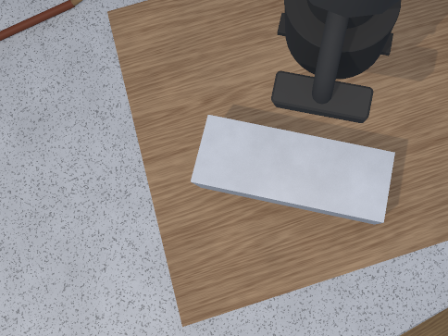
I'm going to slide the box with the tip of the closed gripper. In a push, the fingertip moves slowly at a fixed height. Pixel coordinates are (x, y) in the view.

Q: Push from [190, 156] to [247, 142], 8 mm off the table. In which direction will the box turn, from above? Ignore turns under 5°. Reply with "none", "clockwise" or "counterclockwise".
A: clockwise

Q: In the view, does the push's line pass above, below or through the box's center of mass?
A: Above it

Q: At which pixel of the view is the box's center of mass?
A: [293, 170]

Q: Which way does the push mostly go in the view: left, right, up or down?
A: right
